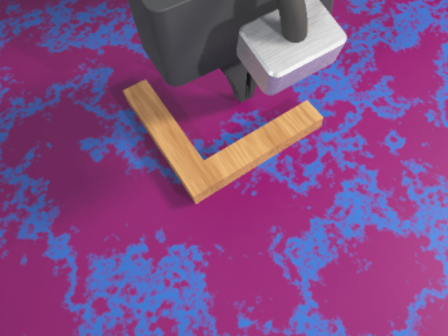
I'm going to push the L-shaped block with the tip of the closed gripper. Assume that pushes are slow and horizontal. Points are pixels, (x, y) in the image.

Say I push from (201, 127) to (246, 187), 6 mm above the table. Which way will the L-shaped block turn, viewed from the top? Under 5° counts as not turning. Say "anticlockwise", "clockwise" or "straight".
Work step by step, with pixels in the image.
In the image, it goes mostly down.
The center of mass is at (213, 139).
The push's line passes through the center of mass.
Pushing down, through the center of mass, slides it with almost no turn.
Answer: straight
